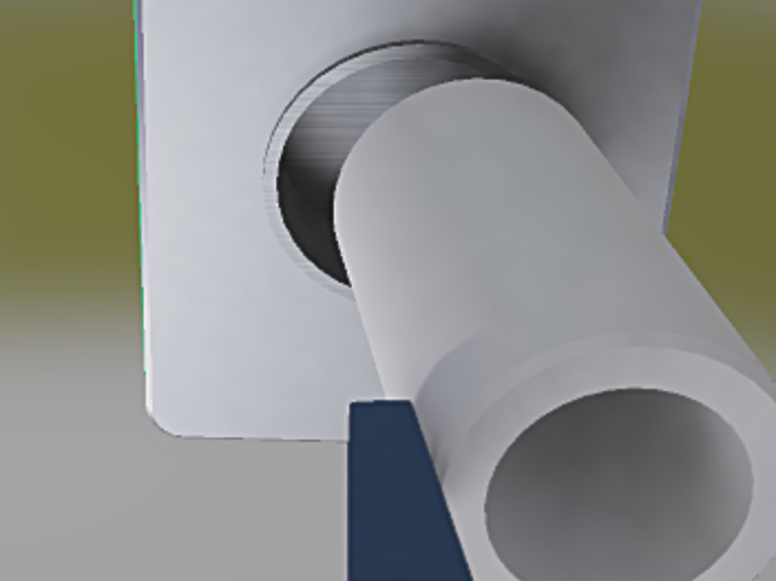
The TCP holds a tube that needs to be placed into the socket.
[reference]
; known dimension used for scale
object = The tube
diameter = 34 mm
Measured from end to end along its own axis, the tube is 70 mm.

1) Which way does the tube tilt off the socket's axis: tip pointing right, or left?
Left

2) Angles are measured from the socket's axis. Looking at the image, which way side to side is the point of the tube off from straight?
Left

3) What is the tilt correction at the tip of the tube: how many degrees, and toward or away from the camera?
2° toward the camera
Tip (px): [465, 203]
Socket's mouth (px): [410, 182]
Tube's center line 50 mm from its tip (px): [563, 395]
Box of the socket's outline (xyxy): [277, 59, 547, 296]
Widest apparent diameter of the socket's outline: 272 px
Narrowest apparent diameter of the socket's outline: 237 px
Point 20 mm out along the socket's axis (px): [421, 251]
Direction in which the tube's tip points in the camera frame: [0.06, -0.45, 0.89]
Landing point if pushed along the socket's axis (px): [460, 181]
